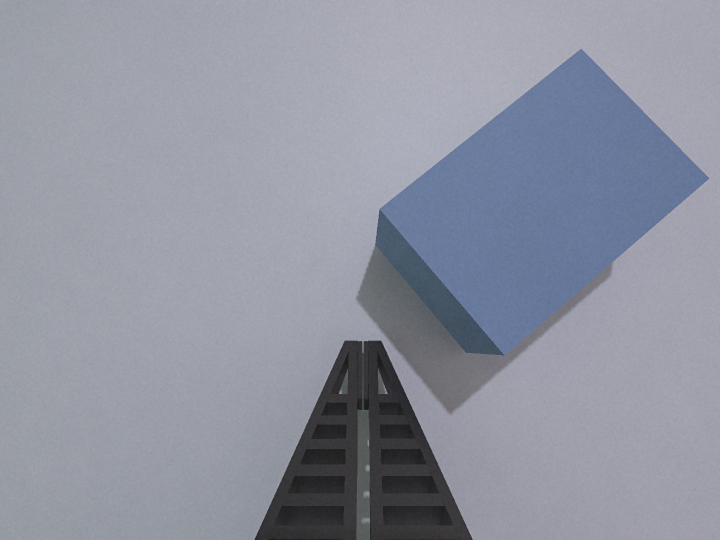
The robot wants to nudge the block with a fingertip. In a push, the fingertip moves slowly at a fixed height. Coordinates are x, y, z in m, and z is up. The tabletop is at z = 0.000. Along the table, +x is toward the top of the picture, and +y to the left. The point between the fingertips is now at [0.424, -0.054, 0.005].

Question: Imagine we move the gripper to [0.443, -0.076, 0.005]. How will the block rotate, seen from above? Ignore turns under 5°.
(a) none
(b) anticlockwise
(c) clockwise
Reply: a
